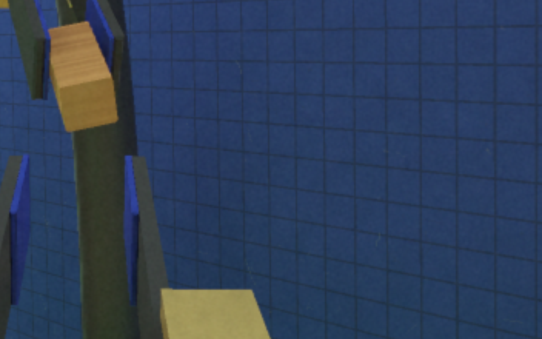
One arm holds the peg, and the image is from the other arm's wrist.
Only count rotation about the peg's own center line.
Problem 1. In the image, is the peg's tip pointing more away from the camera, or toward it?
Toward

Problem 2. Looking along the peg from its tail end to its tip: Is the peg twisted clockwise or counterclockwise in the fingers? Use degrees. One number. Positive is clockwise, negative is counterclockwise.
11
